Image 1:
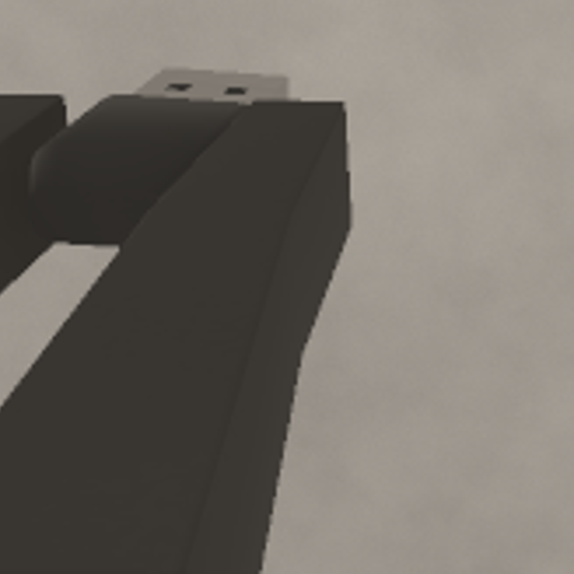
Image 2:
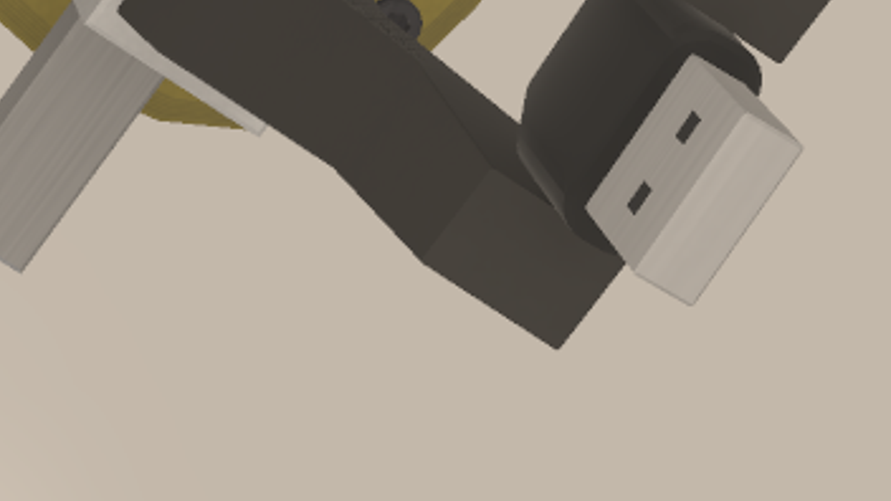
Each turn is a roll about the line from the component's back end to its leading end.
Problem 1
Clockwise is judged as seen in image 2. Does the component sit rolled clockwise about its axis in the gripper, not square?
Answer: No
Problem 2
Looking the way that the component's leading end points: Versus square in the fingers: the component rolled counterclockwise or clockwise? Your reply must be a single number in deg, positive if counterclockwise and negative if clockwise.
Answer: -3
